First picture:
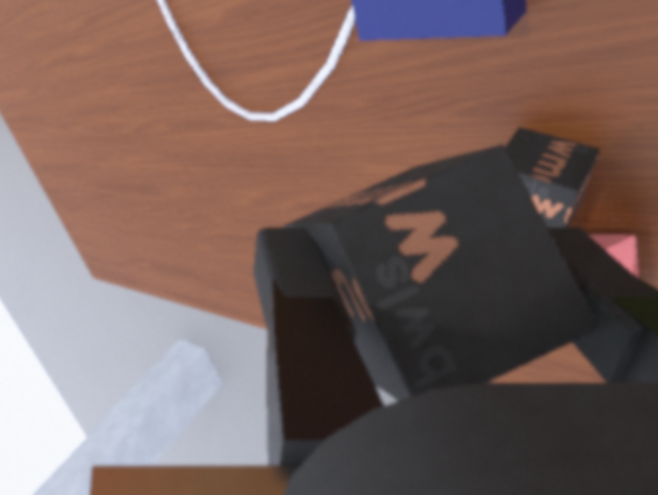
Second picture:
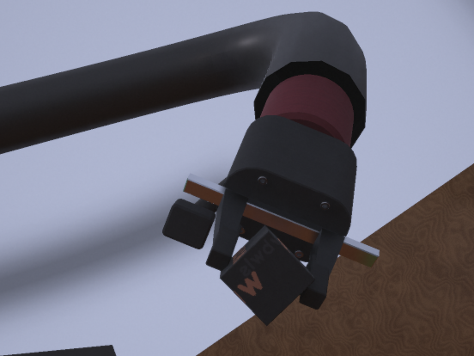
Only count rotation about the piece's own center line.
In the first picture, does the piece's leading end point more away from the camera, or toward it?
away

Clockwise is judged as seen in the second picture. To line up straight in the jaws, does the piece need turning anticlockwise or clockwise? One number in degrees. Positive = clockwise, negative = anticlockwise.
-23.7

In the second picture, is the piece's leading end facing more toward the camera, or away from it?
toward
